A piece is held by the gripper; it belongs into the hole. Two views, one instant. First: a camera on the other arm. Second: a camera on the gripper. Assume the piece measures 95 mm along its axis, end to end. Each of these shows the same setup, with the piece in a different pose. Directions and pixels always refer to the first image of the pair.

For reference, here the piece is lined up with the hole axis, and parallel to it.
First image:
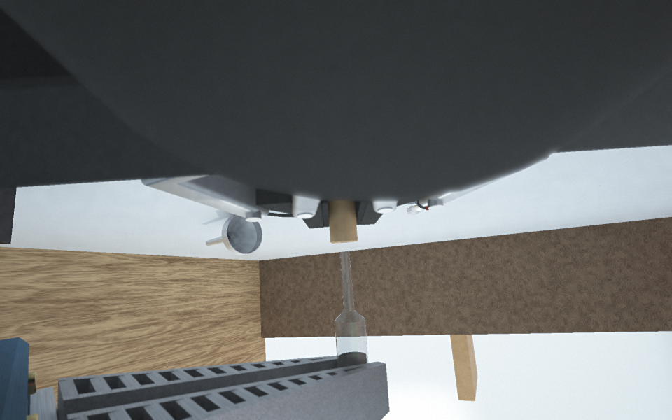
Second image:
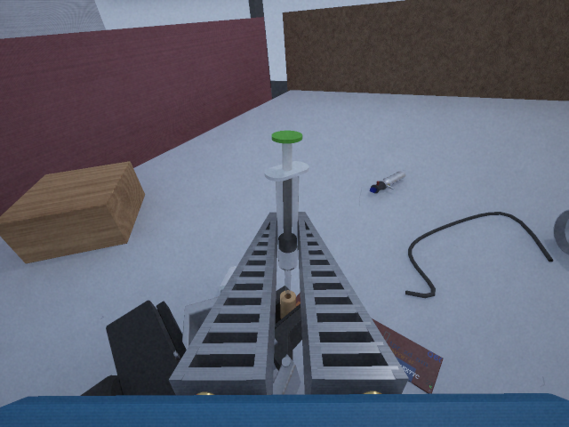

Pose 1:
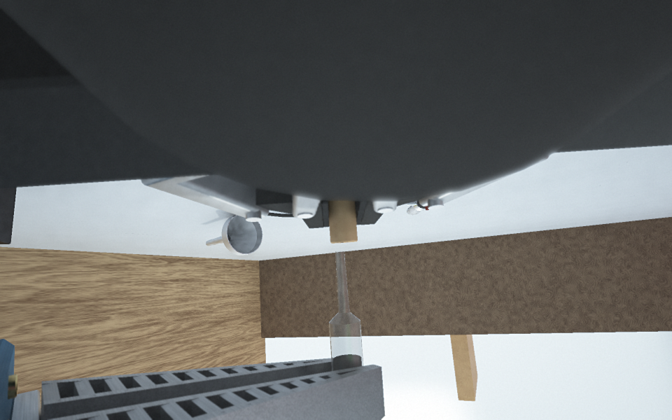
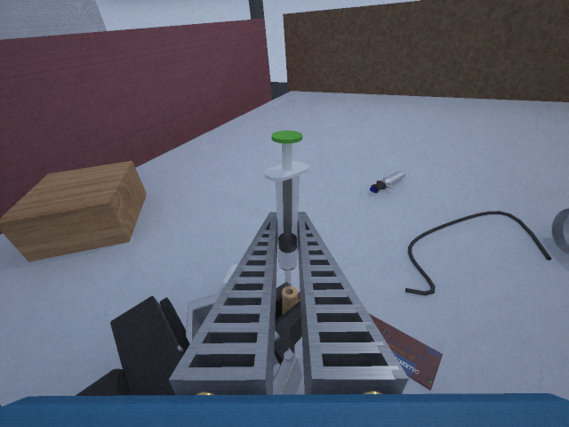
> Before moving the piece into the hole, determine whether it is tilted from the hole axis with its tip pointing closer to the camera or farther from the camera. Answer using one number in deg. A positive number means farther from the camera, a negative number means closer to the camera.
0.2
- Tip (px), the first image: [339, 251]
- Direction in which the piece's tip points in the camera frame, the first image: [-0.07, -0.99, 0.12]

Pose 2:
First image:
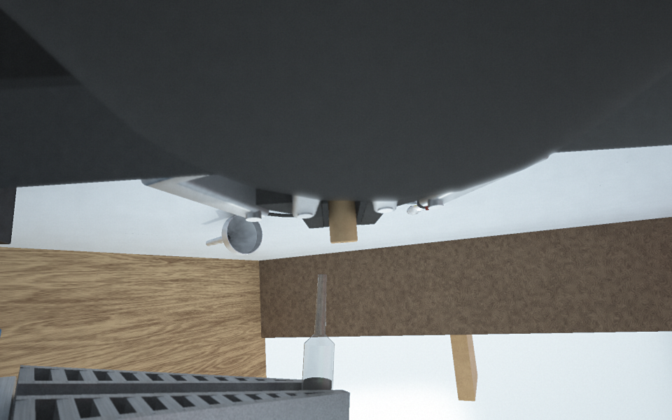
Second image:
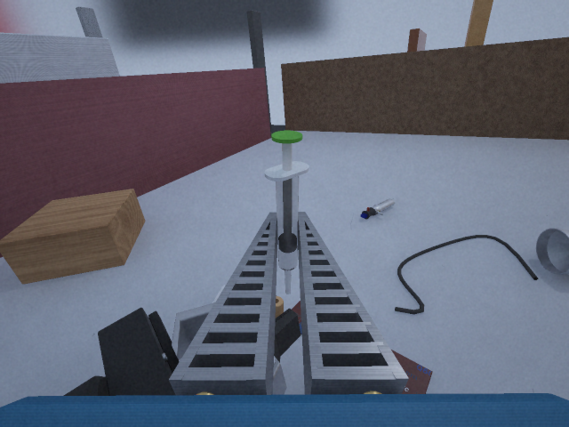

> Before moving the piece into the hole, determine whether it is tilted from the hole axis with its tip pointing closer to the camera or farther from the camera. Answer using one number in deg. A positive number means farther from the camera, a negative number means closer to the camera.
5.3
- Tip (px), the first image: [322, 274]
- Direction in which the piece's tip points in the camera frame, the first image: [0.04, -0.98, 0.20]

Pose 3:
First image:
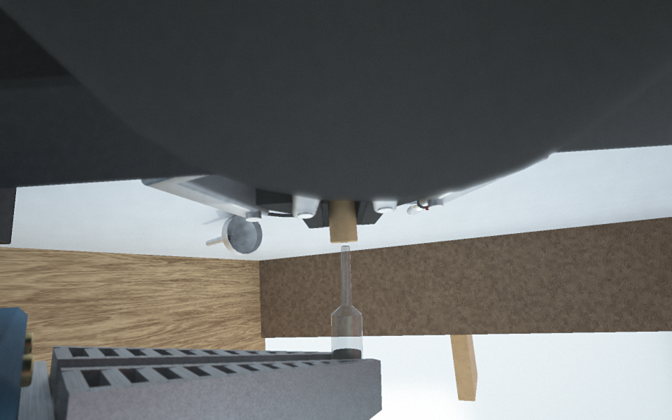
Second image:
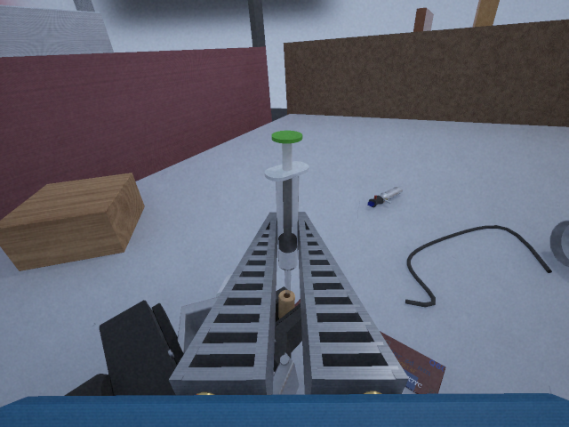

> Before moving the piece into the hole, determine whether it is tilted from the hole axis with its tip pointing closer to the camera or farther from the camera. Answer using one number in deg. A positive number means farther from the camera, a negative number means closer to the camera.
4.0
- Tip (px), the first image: [345, 246]
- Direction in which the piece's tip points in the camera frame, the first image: [-0.01, -0.98, 0.18]

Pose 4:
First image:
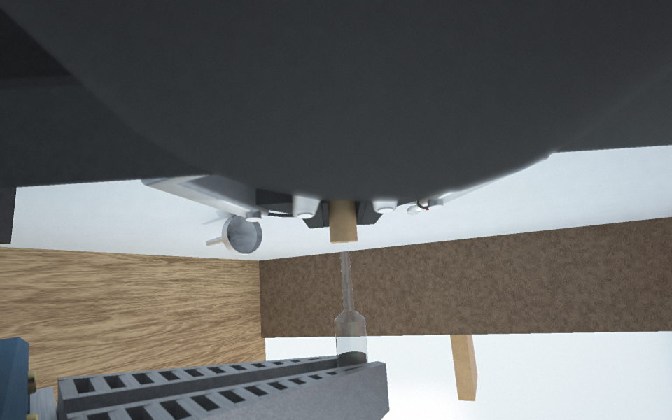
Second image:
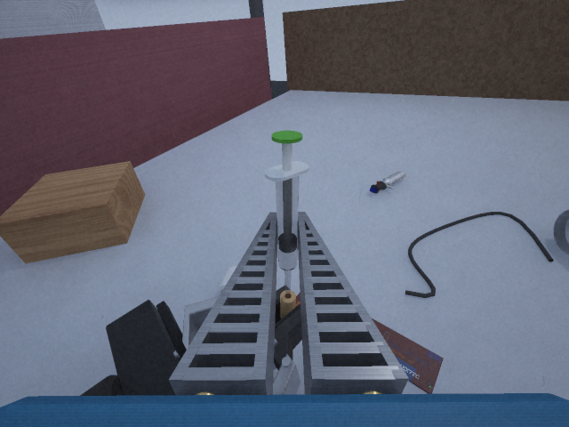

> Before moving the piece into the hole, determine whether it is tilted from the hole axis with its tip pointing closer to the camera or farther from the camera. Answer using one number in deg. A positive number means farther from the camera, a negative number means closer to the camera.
0.0
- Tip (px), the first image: [344, 251]
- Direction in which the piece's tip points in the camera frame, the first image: [-0.07, -0.99, 0.11]

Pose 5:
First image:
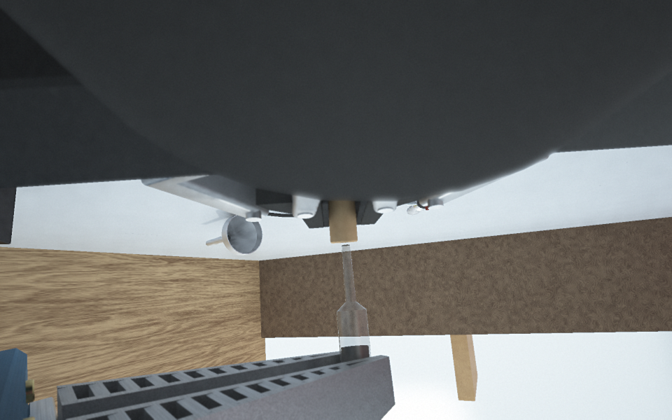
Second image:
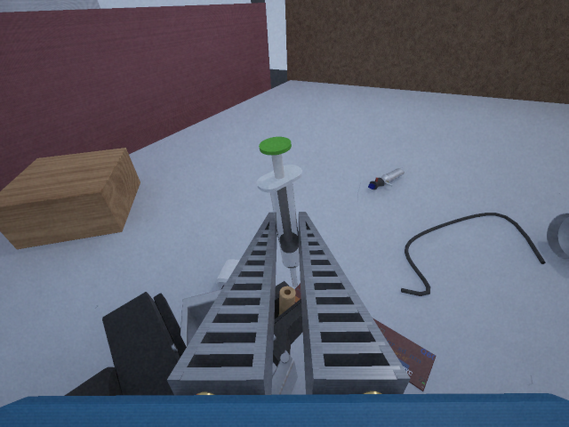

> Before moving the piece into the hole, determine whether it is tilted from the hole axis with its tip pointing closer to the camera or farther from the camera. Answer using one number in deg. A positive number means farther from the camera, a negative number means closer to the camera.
9.7
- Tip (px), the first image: [345, 245]
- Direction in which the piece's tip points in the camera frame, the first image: [-0.08, -0.96, 0.28]
